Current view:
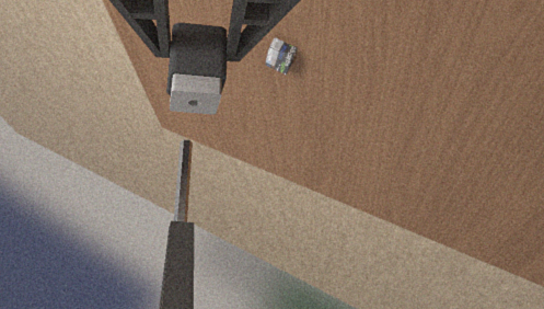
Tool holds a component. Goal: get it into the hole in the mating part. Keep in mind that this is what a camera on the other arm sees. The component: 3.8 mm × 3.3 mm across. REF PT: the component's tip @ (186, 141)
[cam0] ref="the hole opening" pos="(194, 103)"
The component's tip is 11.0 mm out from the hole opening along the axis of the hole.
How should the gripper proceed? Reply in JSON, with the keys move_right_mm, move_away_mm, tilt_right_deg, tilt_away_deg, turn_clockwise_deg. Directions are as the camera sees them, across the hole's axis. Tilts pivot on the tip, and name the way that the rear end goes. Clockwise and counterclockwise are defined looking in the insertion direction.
{"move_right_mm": 1.8, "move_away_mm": -3.7, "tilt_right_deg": 1, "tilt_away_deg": -2, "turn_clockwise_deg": 0}
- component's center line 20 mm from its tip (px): (181, 210)
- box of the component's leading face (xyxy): [180, 139, 192, 143]
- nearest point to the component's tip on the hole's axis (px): (192, 136)
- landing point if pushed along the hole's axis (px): (188, 108)
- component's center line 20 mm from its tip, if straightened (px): (182, 209)
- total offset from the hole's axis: 4 mm
